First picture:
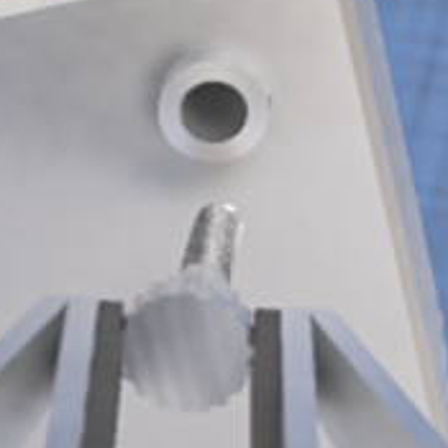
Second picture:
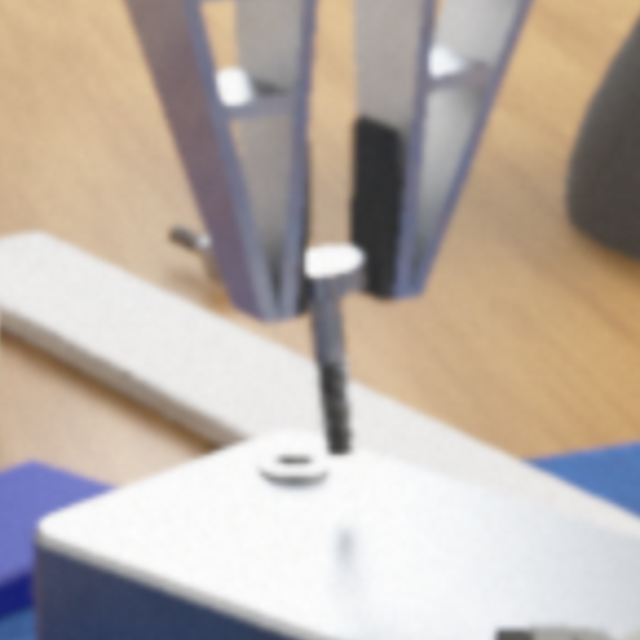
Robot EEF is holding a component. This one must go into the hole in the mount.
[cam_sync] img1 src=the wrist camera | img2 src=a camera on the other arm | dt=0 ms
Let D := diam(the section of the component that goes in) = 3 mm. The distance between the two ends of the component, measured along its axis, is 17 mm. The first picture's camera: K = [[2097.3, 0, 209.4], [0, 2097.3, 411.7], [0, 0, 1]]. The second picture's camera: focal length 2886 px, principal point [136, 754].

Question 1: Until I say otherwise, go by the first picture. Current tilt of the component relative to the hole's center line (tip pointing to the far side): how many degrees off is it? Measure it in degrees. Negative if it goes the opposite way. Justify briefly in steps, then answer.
Tip at [218, 224]
10 mm back along its center line: [199, 298]
If it were straight, that would be at [216, 312]
The difference has a component of 13.2 px to the near side
At about 15.52 px/mm, that's 13.2 / 15.52 = 0.9 mm
Its rear end leans asin(0.9 / 10) = 5° that way, so its tip points to the far side
Answer: 5
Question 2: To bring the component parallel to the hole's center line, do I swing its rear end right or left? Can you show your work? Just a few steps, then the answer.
Tip at [218, 224]
10 mm back along its center line: [199, 298]
If it were straight, that would be at [216, 312]
The difference has a component of 16.9 px left
At about 18.1 px/mm, that's 16.9 / 18.1 = 0.9 mm
Its rear end leans asin(0.9 / 10) = 5° that way, so its tip points right
Answer: Right
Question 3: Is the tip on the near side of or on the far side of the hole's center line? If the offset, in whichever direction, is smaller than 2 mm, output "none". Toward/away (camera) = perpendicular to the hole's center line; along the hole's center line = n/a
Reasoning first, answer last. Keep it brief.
The first picture: tip at [218, 224], hole at [213, 112]
The second picture: tip at [340, 454], hole at [294, 459]
Let g be the gap along the axis, d the offset away from the first picture's camera, and s the offset to the right in the first picture
s ≈ 0.5 mm
In the first picture it looks 6.6 mm out along the axis: 0.44 g + 0.9 d = 6.6
In the second picture it looks 0.5 mm out along the axis: 0.94 g - 0.29 d + 0.19 s = 0.5
Solving: g = 2.3 mm, d = 6.2 mm
Answer: Far side
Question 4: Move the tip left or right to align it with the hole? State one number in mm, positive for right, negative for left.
-0.5
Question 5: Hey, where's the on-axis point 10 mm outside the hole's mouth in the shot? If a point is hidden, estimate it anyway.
[210, 192]
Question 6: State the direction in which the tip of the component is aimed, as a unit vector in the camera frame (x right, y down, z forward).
[0.11, -0.48, 0.87]
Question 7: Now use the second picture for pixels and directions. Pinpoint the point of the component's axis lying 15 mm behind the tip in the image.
[322, 282]
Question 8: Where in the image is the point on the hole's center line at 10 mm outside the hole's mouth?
[296, 349]
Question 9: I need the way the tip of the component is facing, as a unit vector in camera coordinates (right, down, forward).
[0.13, 0.90, 0.41]
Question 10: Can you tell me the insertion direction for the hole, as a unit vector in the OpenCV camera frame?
[0.01, 0.90, 0.44]
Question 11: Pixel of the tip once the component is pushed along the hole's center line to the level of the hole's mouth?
[339, 480]
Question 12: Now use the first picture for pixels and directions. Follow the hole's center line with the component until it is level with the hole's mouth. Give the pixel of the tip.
[219, 206]
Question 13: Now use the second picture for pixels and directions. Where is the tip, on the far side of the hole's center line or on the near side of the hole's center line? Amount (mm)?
Near side, 4.8 mm
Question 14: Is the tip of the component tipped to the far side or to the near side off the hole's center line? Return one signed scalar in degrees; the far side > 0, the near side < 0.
-1
